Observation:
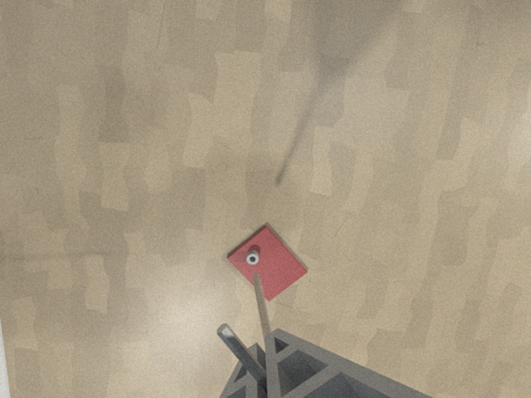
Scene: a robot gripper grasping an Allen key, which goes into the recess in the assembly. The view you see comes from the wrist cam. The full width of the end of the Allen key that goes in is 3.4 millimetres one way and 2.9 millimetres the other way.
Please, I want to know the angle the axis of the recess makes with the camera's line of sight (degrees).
25.8
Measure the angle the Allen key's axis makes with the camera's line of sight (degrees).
25.3
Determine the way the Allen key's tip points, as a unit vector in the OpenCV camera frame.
[-0.12, -0.20, 0.97]
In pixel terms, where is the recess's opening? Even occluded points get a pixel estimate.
(252, 259)
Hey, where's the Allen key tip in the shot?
(255, 275)
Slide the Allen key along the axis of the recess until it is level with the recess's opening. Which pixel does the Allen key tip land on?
(254, 247)
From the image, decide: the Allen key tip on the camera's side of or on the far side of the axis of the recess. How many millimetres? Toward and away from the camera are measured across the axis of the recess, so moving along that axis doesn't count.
7 mm to the camera's side
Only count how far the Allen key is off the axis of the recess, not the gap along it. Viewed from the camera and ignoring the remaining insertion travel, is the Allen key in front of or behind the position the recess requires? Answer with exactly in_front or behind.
in_front
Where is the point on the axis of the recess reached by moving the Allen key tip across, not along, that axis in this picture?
(253, 289)
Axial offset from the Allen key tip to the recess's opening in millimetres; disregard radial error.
33 mm
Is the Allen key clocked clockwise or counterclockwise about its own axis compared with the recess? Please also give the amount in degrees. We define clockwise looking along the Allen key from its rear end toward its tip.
Can't tell exactly from this view: somewhere between 30.0° clockwise and 14.0° counterclockwise. I'd look again from closer, or from another side.
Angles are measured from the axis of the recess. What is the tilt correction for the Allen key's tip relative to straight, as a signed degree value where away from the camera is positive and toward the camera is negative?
-3.6°
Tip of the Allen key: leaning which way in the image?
Left
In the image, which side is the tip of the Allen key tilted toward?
Left
